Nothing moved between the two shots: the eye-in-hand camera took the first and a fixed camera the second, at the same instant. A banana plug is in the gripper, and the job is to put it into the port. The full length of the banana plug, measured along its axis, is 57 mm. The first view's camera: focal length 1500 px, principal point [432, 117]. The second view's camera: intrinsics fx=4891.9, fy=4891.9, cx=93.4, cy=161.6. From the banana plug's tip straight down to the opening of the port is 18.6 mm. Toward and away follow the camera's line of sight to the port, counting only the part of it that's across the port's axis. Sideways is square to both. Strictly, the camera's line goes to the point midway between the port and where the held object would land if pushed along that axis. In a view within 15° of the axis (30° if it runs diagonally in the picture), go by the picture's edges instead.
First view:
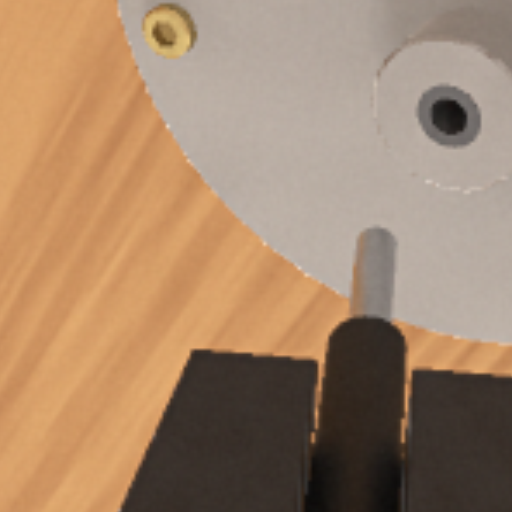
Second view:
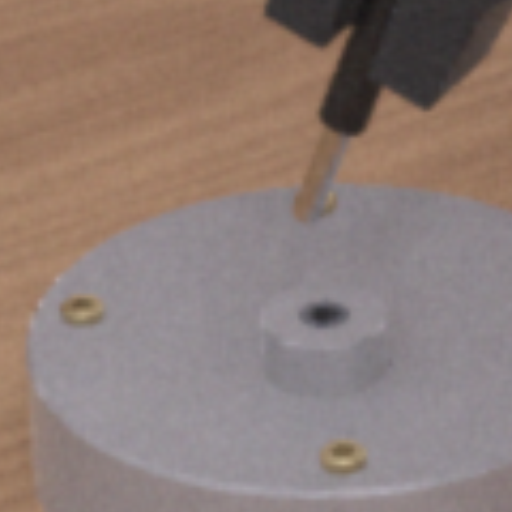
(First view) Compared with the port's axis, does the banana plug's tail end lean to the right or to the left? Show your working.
Tip at [376, 241]
30 mm back along its center line: [359, 437]
If it were straight, that would be at [228, 416]
The difference has a component of 111.1 px to the right
At about 12.4 px/mm, that's 111.1 / 12.4 = 9.0 mm
Its tail end leans asin(9.0 / 30) = 17° that way, so its tip points to the left
So: Right

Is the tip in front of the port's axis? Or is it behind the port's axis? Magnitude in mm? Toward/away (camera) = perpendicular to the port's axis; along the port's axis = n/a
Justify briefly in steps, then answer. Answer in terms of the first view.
The first view: tip at [376, 241], port at [449, 116]
The second view: tip at [303, 217], port at [323, 314]
Let g be the gap along the axis, d the offset away from the first view's camera, and s the offset to the right in the first view
s ≈ 2.8 mm
In the first view it looks 13.8 mm out along the axis: 0.54 g + 0.84 d - 0.01 s = 13.8
In the second view it looks 13.7 mm out along the axis: 0.86 g - 0.26 d - 0.43 s = 13.7
Solving: g = 18.7 mm, d = 4.5 mm
So: Behind, 4.5 mm
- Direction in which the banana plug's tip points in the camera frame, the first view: [0.01, -0.45, 0.89]
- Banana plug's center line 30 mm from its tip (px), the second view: [369, 52]
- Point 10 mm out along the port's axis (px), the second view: [321, 253]
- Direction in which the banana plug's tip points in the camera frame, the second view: [-0.27, 0.76, 0.60]
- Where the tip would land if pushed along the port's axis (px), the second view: [307, 332]
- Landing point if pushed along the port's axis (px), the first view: [446, 159]

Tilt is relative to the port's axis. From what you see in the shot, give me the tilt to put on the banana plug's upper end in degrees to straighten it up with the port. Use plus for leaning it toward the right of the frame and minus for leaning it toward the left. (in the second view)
-19°

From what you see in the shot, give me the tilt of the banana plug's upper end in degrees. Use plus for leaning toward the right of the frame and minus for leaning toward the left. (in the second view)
19°
